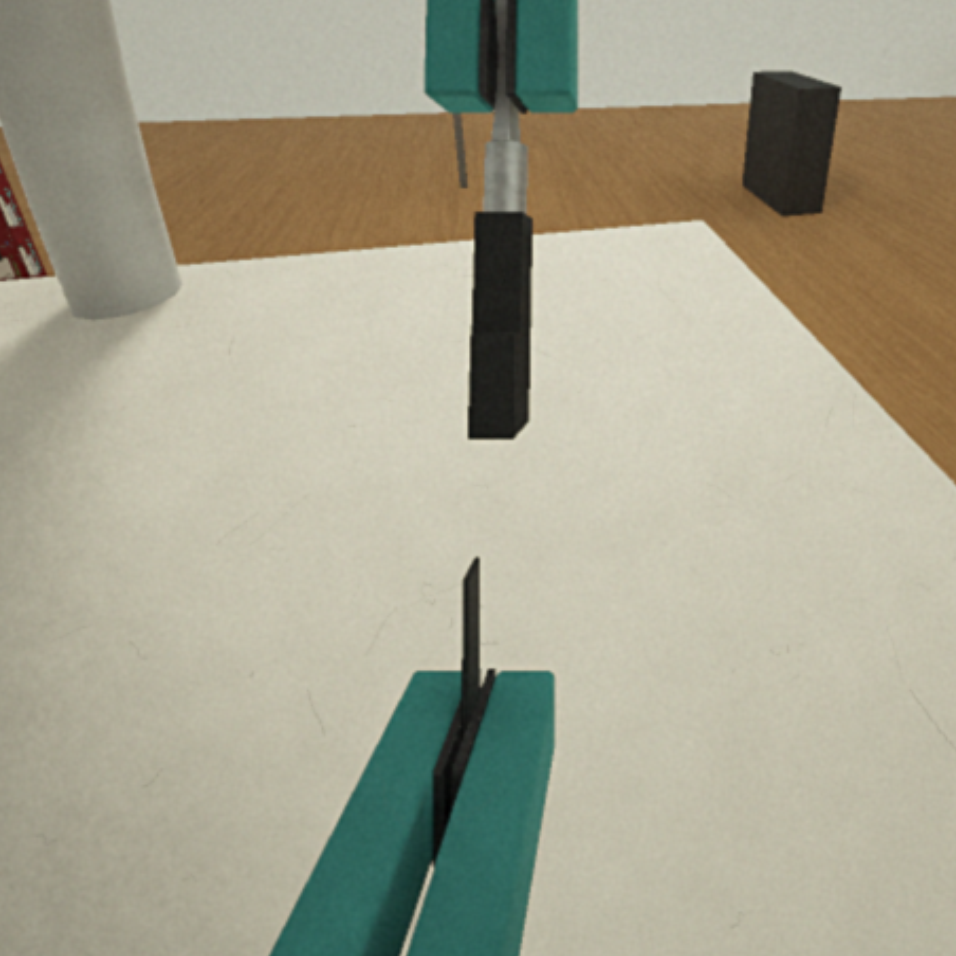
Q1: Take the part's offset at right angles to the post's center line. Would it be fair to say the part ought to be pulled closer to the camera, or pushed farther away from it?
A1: pulled

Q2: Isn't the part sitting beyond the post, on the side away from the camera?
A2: Yes

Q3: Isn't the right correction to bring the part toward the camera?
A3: Yes

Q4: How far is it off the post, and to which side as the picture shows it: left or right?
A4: 3.6 mm to the right

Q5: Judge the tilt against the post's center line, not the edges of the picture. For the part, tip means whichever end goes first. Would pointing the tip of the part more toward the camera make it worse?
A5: Yes

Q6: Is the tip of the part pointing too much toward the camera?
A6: Yes
